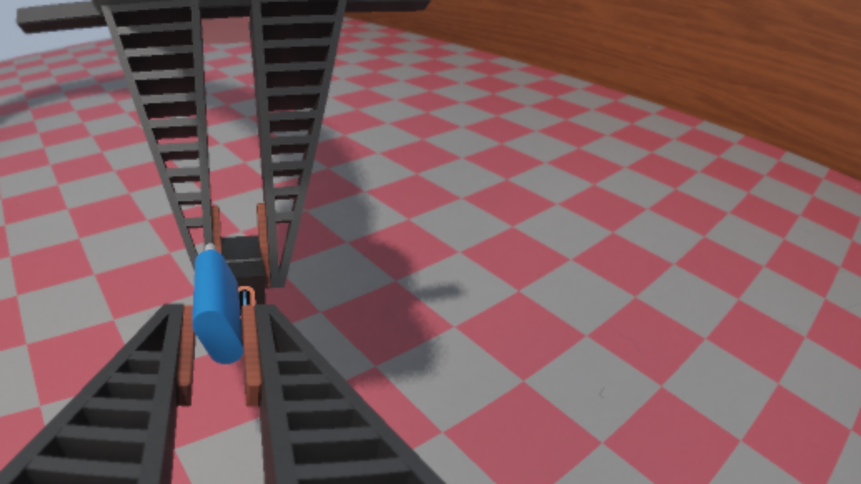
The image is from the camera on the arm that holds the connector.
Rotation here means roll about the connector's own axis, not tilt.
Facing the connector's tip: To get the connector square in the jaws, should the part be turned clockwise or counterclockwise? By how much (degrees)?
counterclockwise, 27.0°
